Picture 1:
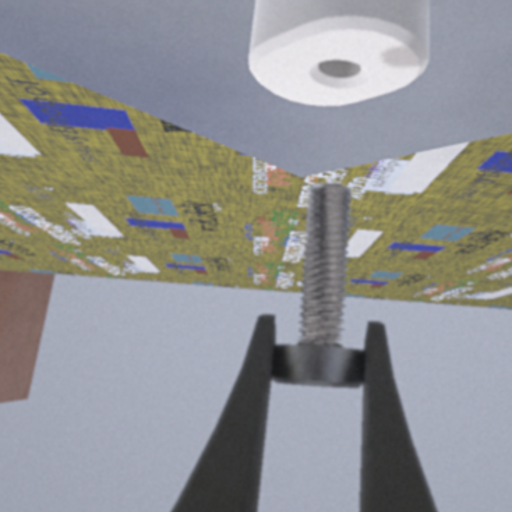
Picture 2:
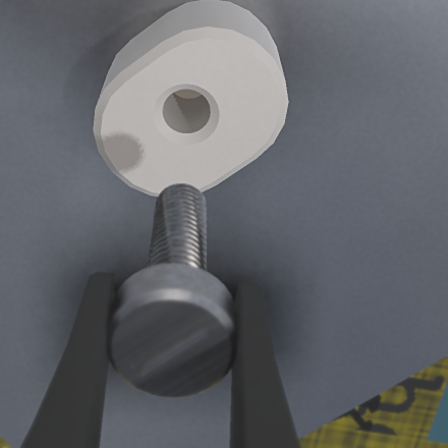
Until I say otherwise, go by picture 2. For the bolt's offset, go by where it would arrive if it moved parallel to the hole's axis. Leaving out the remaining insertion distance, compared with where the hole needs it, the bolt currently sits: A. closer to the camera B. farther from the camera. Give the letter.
B
